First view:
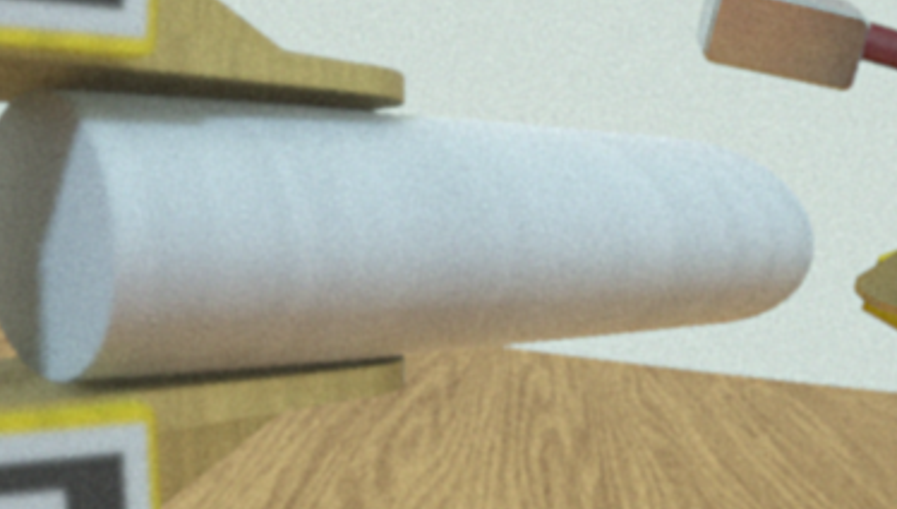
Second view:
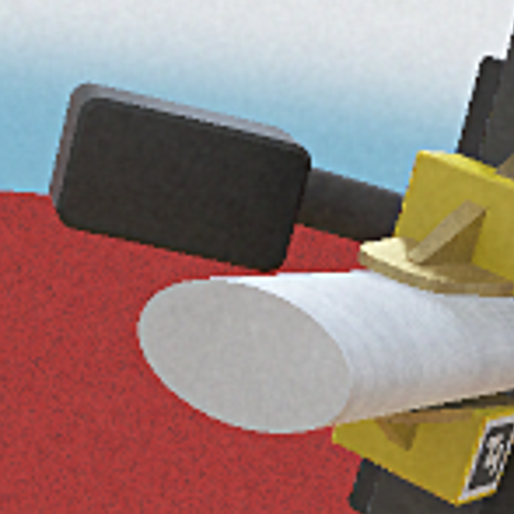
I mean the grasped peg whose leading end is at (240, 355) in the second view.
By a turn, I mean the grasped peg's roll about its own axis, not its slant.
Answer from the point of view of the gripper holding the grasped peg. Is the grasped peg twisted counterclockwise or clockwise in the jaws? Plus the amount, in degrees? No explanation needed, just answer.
Clockwise, 7°
